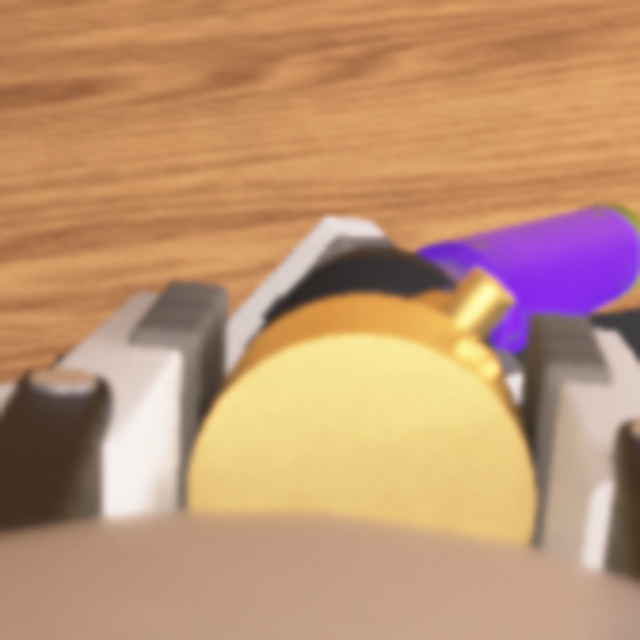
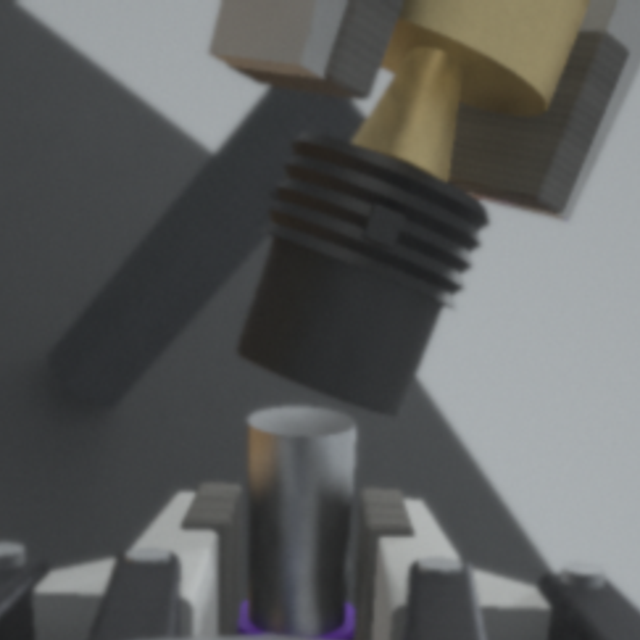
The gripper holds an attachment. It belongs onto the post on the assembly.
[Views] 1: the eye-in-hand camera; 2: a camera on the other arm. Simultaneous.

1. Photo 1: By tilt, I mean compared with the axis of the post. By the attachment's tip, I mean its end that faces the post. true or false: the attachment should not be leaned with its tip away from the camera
true
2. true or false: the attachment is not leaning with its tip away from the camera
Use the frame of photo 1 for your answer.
false
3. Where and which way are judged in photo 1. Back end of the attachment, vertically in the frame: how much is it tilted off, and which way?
12.6°, down
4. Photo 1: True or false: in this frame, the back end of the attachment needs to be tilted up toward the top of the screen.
True
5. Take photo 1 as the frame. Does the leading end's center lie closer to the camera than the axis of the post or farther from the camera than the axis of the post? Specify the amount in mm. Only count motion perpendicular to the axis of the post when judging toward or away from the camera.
Closer, 2.8 mm
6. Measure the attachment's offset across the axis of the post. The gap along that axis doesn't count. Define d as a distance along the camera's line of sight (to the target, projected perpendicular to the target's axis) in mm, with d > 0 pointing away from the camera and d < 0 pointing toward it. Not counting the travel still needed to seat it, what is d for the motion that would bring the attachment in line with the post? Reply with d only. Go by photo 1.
2.8
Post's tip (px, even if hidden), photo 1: (370, 338)
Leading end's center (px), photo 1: (378, 343)
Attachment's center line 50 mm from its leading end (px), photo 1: (364, 479)
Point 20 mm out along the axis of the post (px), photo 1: (306, 362)
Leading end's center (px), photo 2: (318, 383)
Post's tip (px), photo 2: (302, 421)
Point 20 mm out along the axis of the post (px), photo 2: (306, 266)
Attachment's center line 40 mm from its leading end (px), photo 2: (430, 76)
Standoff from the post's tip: 4.7 mm
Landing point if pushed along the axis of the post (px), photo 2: (317, 417)
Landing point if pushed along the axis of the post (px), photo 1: (392, 337)
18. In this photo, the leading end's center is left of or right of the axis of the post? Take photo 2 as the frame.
Right
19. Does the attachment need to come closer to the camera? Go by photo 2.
Yes.
